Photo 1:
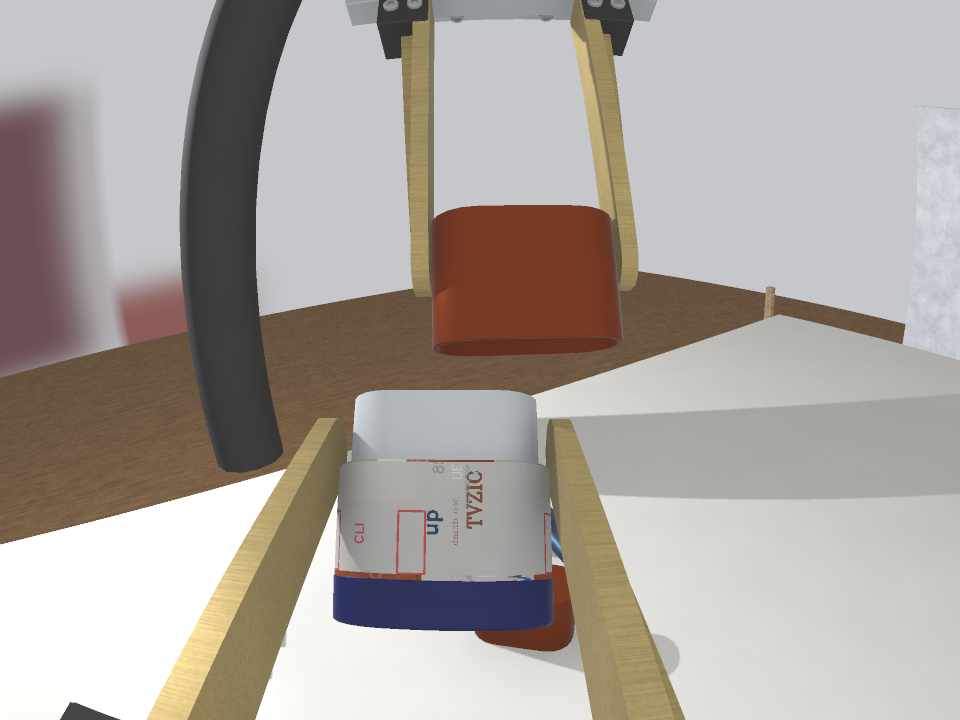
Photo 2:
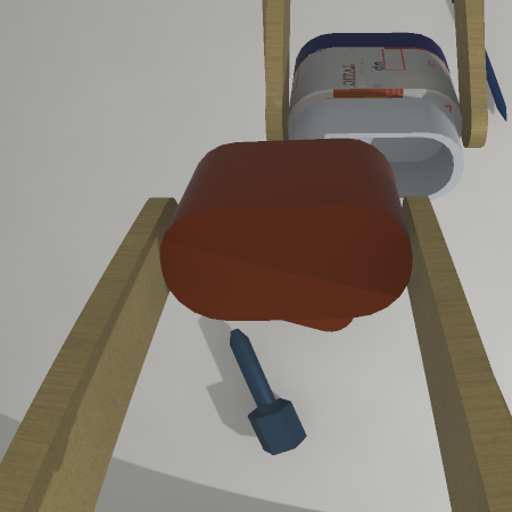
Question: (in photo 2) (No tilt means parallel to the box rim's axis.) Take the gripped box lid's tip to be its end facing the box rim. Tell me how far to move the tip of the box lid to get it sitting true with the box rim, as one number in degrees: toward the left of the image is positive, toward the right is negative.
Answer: -2°
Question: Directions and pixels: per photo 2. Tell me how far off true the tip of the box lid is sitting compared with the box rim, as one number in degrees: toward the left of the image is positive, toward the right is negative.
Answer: 2°
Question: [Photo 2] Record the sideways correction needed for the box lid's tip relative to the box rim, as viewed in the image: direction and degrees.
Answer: Right, 2°
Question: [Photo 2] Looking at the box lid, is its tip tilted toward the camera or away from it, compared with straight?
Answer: away
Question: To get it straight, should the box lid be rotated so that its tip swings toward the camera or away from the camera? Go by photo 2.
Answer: Toward the camera
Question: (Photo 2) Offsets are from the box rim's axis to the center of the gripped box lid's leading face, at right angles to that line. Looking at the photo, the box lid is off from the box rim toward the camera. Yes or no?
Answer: Yes
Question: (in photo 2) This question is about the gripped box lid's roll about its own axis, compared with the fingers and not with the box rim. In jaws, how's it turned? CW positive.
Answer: -2°
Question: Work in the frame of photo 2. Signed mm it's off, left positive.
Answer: 22.1 mm
